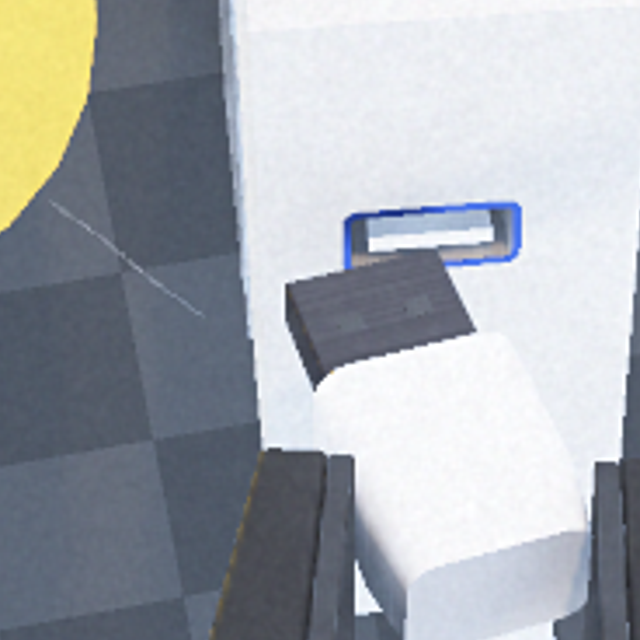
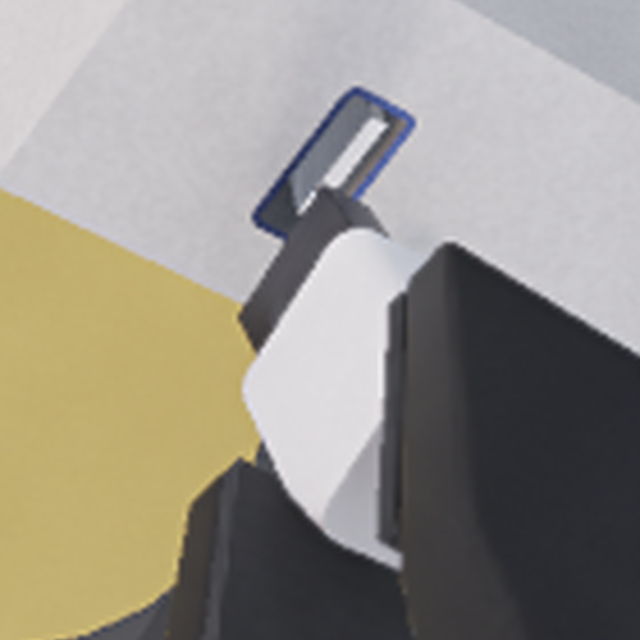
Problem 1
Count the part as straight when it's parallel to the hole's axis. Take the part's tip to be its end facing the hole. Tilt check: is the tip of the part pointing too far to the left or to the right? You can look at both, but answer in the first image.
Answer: left

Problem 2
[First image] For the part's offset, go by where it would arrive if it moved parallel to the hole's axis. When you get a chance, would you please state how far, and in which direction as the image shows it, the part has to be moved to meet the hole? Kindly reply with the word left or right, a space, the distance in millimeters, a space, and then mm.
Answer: right 5.9 mm

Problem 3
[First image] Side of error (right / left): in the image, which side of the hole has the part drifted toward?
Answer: Left

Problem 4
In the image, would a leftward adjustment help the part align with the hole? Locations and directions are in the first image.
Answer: No

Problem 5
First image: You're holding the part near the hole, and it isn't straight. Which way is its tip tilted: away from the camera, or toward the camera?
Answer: toward
